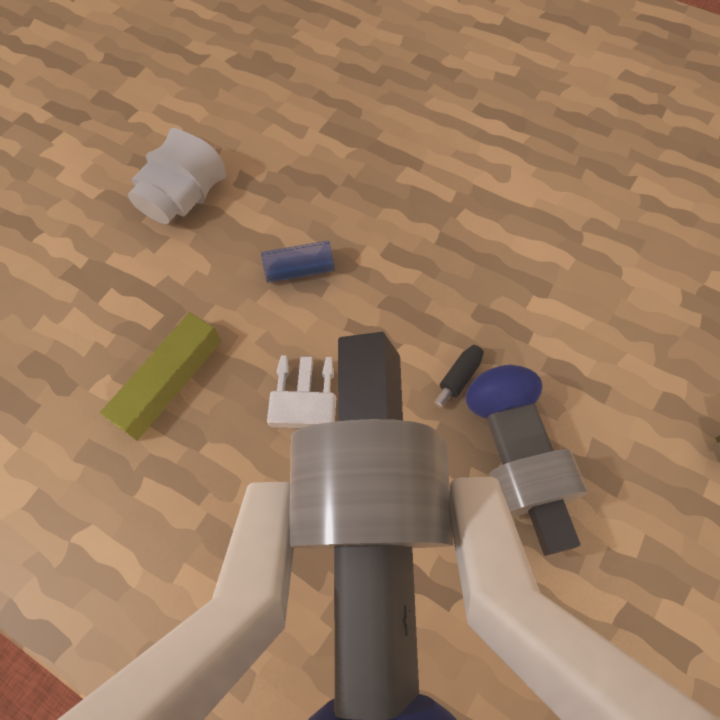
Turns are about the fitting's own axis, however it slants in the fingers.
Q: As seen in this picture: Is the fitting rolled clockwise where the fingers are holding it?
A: No
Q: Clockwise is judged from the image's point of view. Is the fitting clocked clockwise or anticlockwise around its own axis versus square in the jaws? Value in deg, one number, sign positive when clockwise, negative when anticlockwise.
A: -15.2
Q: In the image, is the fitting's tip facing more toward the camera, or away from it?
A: Away
